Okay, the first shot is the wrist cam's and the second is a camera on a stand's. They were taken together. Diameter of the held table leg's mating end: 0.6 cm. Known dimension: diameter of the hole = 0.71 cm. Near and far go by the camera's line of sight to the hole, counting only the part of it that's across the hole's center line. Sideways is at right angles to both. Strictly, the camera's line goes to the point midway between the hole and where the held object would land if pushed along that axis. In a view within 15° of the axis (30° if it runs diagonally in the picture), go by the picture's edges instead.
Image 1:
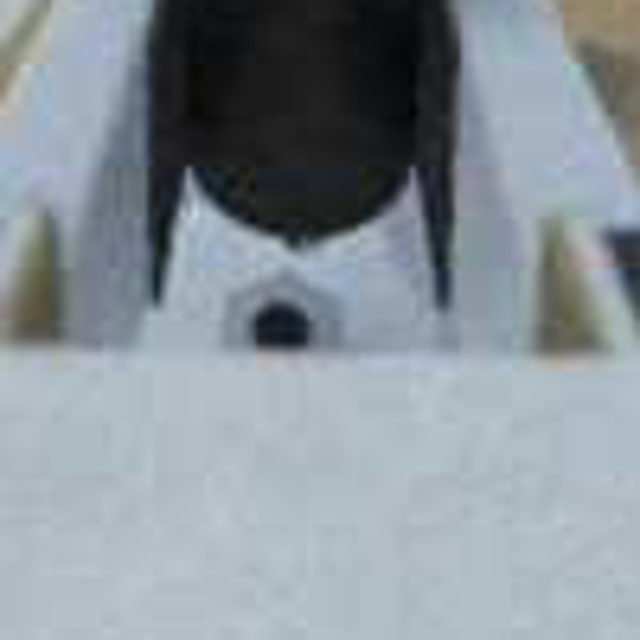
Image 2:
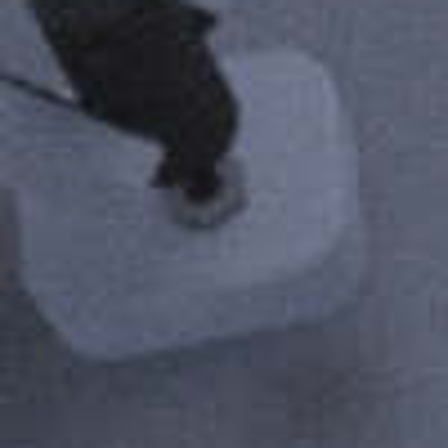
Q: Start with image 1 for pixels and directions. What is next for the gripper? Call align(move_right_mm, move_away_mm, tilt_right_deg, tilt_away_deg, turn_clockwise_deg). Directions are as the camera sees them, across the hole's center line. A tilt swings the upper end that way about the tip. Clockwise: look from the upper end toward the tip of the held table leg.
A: align(-2.1, -2.6, 1, 1, 0)
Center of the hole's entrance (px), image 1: (281, 325)
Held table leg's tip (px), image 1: (301, 233)
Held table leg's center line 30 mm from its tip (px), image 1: (302, 54)
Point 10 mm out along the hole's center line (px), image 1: (282, 276)
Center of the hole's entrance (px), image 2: (201, 184)
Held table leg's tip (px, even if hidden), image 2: (192, 164)
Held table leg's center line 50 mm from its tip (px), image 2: (121, 32)
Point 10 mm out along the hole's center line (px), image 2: (188, 162)
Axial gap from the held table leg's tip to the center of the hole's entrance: 14.6 mm
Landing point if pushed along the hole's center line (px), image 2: (210, 197)
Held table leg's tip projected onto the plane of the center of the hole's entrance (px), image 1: (299, 307)
